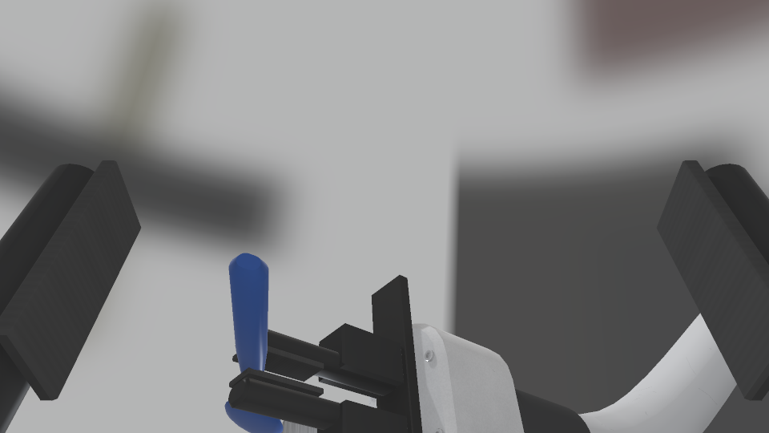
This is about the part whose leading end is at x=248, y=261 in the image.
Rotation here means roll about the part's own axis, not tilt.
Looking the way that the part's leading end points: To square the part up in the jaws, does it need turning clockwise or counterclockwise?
clockwise
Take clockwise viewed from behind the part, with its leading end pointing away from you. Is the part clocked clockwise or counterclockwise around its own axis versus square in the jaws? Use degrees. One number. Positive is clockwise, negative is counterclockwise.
-19.4
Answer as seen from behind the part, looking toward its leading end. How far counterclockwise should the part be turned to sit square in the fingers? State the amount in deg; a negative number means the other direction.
-19.4
